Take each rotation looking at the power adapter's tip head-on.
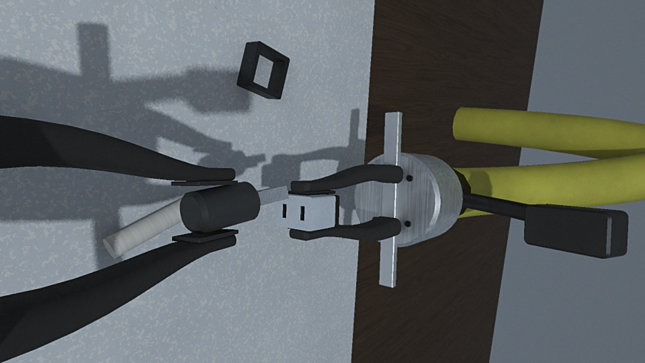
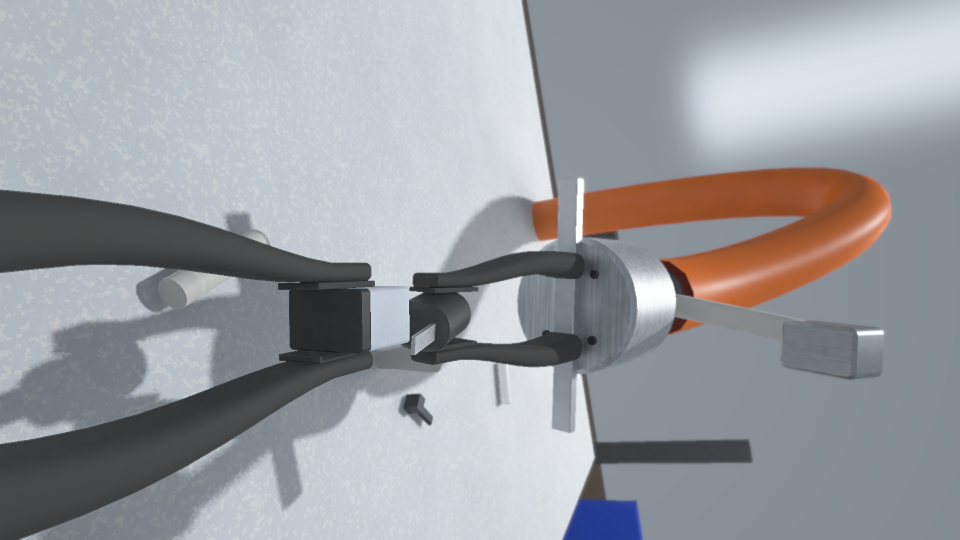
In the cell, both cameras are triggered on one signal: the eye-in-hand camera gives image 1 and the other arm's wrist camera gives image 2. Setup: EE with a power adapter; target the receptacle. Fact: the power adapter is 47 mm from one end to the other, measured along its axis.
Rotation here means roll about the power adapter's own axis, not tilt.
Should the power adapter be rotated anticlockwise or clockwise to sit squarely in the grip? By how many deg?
5 degrees anticlockwise
